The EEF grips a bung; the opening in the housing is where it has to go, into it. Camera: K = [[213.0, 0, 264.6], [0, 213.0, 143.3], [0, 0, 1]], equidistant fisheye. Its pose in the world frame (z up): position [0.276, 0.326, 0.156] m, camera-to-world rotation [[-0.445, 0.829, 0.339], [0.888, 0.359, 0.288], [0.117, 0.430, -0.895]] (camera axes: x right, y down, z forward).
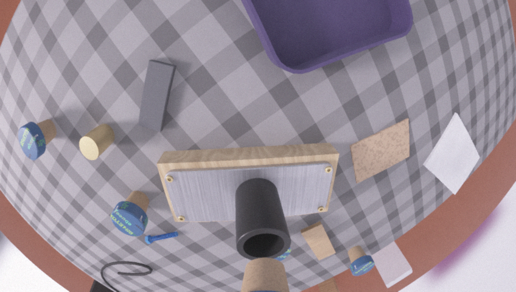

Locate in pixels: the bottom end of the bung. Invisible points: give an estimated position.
[265, 269]

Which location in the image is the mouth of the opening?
[263, 246]

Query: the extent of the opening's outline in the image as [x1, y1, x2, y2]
[243, 233, 284, 257]

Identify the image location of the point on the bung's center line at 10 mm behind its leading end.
[265, 283]

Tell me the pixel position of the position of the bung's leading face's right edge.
[284, 267]

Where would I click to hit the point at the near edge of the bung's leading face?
[263, 257]

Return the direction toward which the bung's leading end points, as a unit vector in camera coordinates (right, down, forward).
[0.00, -0.36, 0.93]

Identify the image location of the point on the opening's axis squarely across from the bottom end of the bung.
[267, 270]

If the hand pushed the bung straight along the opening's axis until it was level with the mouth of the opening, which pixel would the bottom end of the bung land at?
[261, 244]

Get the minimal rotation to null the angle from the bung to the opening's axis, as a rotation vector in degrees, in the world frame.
[-8, 1, 0]

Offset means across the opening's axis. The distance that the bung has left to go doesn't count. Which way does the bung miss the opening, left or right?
left

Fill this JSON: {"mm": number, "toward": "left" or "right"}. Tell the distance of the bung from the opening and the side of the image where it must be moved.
{"mm": 1, "toward": "right"}

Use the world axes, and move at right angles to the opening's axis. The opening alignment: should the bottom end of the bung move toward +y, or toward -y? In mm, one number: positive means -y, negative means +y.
-2

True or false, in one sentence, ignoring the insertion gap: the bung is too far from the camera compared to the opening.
False, it is not too far from the camera.

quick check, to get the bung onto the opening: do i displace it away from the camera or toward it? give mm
away from the camera, 2 mm

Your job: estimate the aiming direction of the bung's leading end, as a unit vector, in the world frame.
[0.02, 0.14, -0.99]

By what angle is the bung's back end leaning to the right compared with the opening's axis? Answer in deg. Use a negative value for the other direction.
-6

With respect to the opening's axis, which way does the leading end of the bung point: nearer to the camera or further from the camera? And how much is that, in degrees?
Further, 5°

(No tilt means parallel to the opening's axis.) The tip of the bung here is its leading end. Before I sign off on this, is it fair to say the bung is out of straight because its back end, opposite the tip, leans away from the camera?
No
